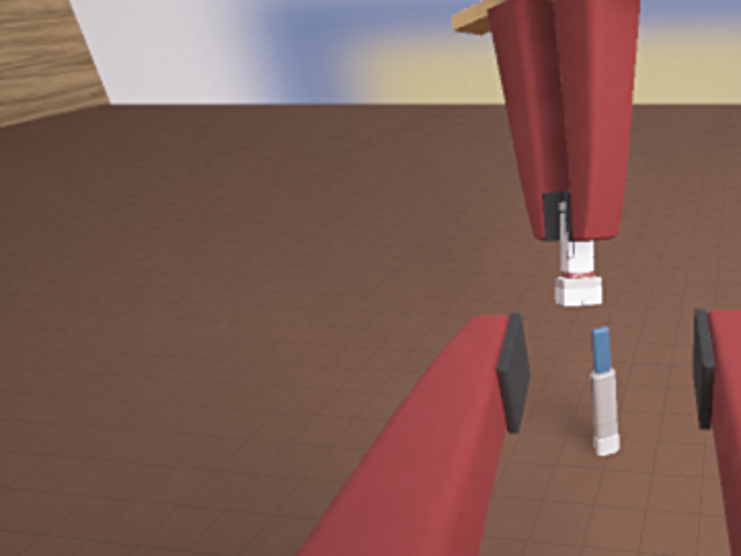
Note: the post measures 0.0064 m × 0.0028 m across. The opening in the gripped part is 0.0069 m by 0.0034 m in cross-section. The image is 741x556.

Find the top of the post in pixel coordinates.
(600, 328)

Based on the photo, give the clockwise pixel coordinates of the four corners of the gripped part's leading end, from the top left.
(555, 303), (591, 300), (602, 303), (564, 306)

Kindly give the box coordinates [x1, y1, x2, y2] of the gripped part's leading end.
[555, 300, 602, 306]

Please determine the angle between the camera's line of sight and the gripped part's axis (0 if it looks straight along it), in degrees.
83°

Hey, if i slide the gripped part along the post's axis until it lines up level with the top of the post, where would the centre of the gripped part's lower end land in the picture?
(580, 328)

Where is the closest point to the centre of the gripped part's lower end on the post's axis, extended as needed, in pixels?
(598, 303)

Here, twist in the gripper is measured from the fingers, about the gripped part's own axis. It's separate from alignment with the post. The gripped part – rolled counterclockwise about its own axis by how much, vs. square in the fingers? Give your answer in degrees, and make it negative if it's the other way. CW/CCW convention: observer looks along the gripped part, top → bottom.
-19

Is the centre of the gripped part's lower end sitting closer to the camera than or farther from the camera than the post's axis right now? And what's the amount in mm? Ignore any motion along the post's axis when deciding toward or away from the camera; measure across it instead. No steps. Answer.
Farther, 1.1 mm

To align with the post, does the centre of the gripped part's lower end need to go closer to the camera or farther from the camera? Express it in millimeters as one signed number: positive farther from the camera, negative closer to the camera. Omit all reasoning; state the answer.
-1.1

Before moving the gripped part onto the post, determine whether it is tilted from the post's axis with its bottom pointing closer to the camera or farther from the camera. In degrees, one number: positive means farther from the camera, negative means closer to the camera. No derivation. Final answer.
-20

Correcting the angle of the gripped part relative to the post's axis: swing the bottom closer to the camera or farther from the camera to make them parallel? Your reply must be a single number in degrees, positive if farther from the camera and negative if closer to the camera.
20
